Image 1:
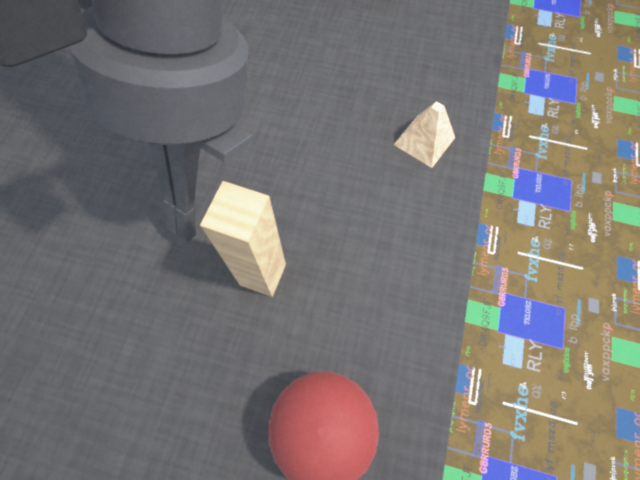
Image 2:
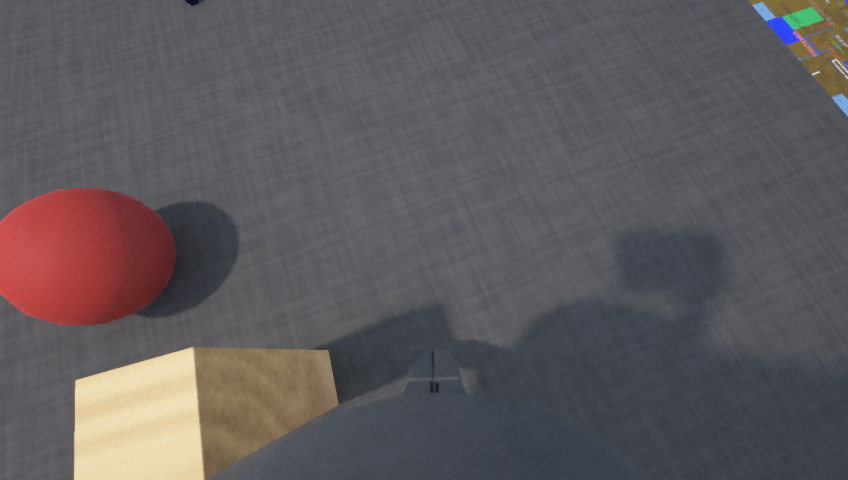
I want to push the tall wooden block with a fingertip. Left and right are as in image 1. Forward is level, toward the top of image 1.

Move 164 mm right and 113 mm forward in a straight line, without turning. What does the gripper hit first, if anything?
Nothing
